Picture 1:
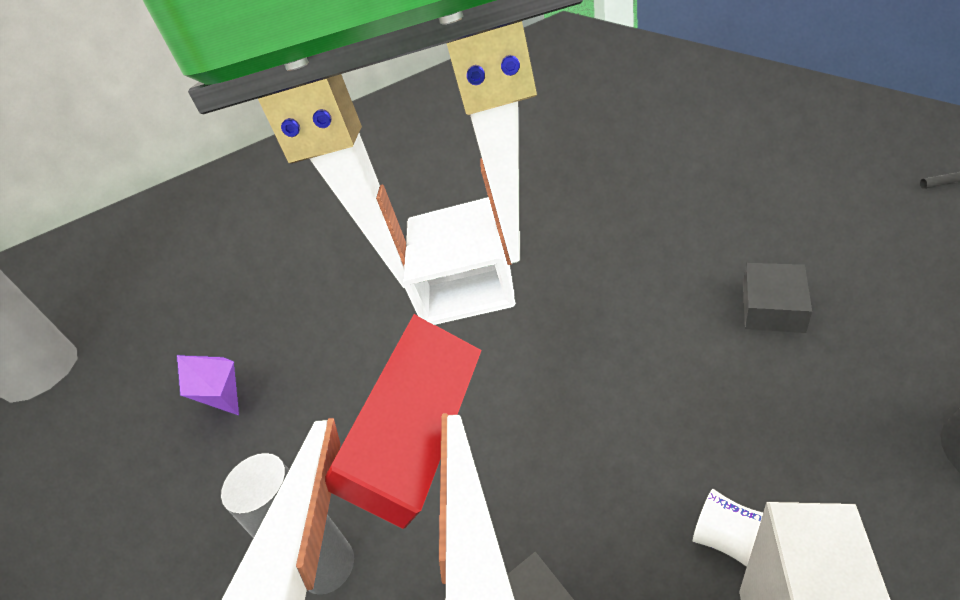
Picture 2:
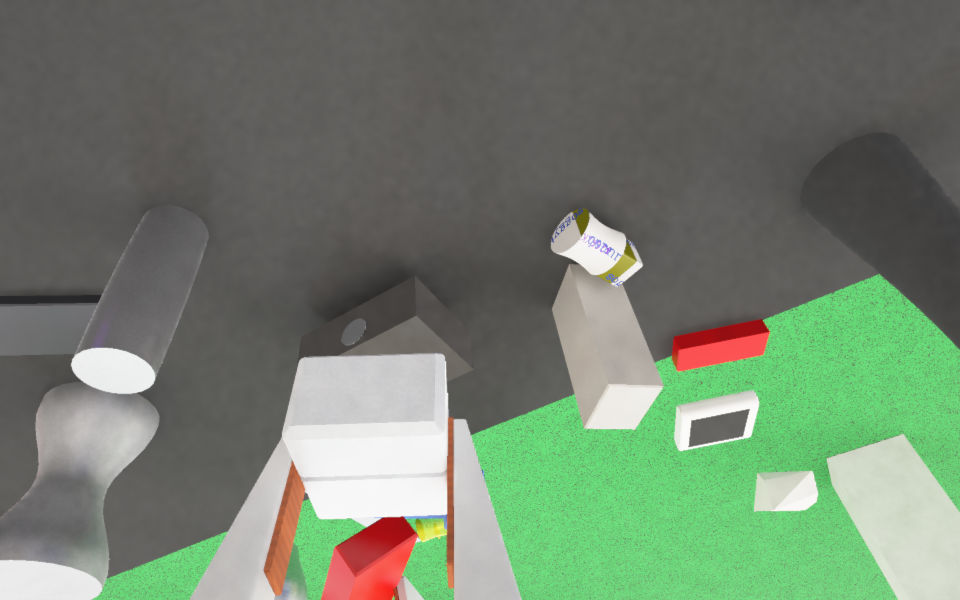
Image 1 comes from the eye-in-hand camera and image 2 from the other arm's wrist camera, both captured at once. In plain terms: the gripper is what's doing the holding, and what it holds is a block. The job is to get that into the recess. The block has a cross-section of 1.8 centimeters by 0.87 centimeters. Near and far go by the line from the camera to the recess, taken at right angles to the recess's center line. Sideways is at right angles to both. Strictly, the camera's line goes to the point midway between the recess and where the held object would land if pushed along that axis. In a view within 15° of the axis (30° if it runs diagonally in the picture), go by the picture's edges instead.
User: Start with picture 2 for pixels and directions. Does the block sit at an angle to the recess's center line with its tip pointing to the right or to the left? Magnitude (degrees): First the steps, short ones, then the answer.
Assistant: Tip at (378, 539)
20 mm back along its center line: (364, 581)
If it were straight, that would be at (387, 571)
The difference has a component of 25.3 px to the left
At about 4.08 px/mm, that's 25.3 / 4.08 = 6.2 mm
Its back end leans asin(6.2 / 20) = 18° that way, so its tip points to the right
Answer: Right, 18 degrees
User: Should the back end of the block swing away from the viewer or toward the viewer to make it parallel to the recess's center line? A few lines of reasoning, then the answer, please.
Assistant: Tip at (378, 539)
20 mm back along its center line: (364, 581)
If it were straight, that would be at (387, 571)
The difference has a component of 2.6 px toward the viewer
At about 3.92 px/mm, that's 2.6 / 3.92 = 0.7 mm
Its back end leans asin(0.7 / 20) = 2° that way, so its tip points away from the viewer
Answer: Away
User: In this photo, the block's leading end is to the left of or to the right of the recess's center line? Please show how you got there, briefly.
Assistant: Tip at (378, 539), recess at (386, 476)
Gap along the axis ≈ 21.1 mm
Pushed straight in, it lands at (365, 497)
Its miss has a component of 25.8 px to the left
Scale that way ≈ 4.89 px/mm
Offset = 25.8 / 4.89 = 5.3 mm
Answer: Left
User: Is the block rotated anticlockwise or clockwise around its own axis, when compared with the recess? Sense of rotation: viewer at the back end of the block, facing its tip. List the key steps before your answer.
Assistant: Across its tip, its midline runs from (369, 527) to (387, 552)
Matched to the recess, that would run from (379, 524) to (376, 555)
So it's rolled about 40° clockwise
Answer: Clockwise
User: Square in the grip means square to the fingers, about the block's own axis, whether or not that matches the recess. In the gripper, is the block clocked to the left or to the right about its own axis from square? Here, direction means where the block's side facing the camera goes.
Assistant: Right
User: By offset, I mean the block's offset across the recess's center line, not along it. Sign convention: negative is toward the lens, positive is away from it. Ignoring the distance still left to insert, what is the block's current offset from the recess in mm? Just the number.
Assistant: -3.2
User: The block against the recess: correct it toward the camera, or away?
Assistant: away
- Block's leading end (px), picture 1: (441, 341)
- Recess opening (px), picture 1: (460, 294)
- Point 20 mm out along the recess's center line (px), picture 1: (463, 347)
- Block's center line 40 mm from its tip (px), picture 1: (376, 482)
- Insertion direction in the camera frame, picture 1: [-0.06, -0.67, 0.74]
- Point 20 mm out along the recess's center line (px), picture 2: (396, 517)
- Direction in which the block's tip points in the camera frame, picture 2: [0.28, -0.77, -0.57]
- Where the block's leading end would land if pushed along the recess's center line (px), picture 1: (441, 284)
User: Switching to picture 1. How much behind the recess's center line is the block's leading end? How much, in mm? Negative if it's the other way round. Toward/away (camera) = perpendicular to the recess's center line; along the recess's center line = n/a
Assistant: -3.5
